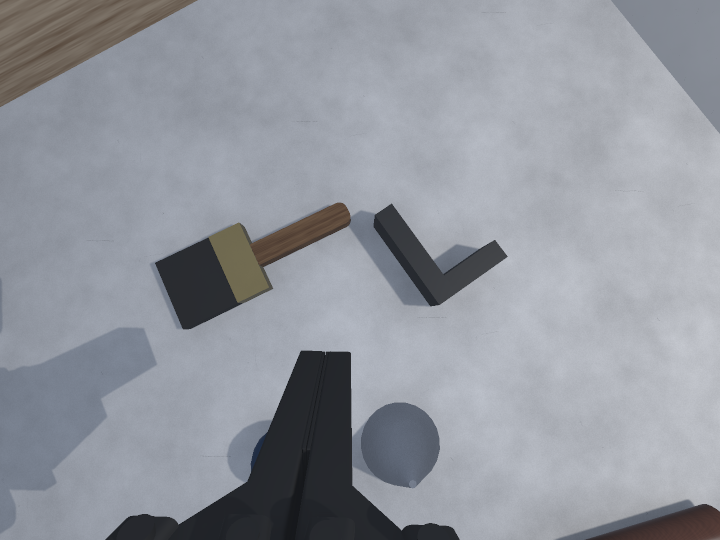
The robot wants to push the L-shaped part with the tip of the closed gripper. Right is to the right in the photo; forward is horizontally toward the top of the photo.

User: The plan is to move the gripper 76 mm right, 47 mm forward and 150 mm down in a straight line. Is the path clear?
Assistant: No
